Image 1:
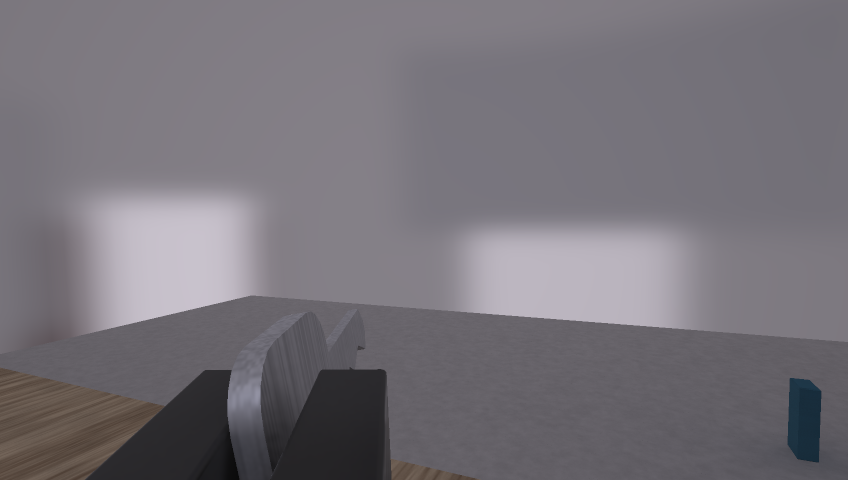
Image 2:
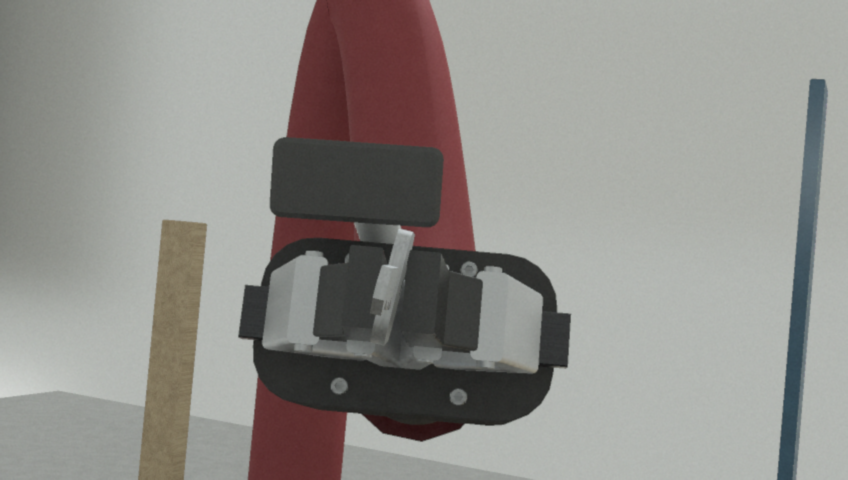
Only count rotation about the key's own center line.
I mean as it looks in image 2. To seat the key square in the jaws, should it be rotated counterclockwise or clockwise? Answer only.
counterclockwise

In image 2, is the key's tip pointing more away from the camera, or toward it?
toward
